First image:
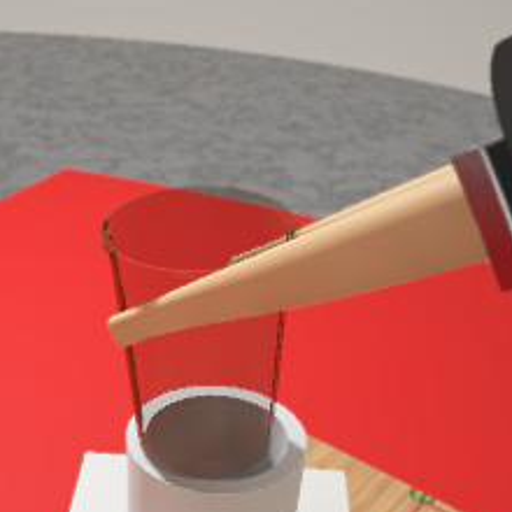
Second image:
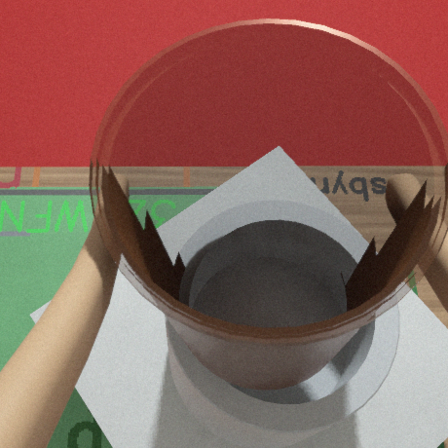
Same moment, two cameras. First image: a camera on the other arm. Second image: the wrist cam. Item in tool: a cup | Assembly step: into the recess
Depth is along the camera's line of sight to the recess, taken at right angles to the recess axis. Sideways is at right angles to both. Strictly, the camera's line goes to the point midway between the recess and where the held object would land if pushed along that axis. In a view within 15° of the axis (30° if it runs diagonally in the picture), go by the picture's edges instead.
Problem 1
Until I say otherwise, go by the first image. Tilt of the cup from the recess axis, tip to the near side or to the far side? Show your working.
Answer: Tip at (205, 433)
50 mm back along its center line: (201, 300)
If it were straight, that would be at (212, 294)
The difference has a component of 5.8 px to the near side
At about 1.57 px/mm, that's 5.8 / 1.57 = 3.7 mm
Its top leans asin(3.7 / 50) = 4° that way, so its tip points to the far side
Final answer: far side

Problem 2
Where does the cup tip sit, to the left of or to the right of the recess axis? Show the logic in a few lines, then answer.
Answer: Tip at (205, 433), recess at (217, 435)
Gap along the axis ≈ 3.2 mm
Pushed straight in, it lands at (204, 441)
Its miss has a component of 12.1 px left
Scale that way ≈ 3.05 px/mm
Offset = 12.1 / 3.05 = 4.0 mm
Final answer: left

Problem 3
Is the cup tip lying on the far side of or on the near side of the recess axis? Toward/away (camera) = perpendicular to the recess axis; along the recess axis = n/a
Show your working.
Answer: The first image: tip at (205, 433), recess at (217, 435)
The second image: tip at (261, 298), recess at (281, 305)
Let g be the gap along the axis, d the offset away from the first image's camera, and s the offset to the right in the first image
s ≈ -4.0 mm
In the first image it looks 0.3 mm out along the axis: 0.8 g + 0.59 d + 0.01 s = 0.3
In the second image it looks -0.9 mm out along the axis: 0.29 g + 0.88 d - 0.38 s = -0.9
Solving: g = 3.2 mm, d = -3.8 mm
Final answer: near side

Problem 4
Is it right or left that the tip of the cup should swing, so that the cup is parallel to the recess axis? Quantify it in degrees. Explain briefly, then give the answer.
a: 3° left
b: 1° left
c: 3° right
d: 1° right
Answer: Tip at (205, 433)
50 mm back along its center line: (201, 300)
If it were straight, that would be at (212, 294)
The difference has a component of 10.5 px left
At about 3.47 px/mm, that's 10.5 / 3.47 = 3.0 mm
Its top leans asin(3.0 / 50) = 3° that way, so its tip points right
Final answer: a
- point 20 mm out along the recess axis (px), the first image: (220, 384)
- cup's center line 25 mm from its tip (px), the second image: (262, 266)
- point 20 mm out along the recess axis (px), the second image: (293, 282)
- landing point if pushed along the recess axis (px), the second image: (260, 302)
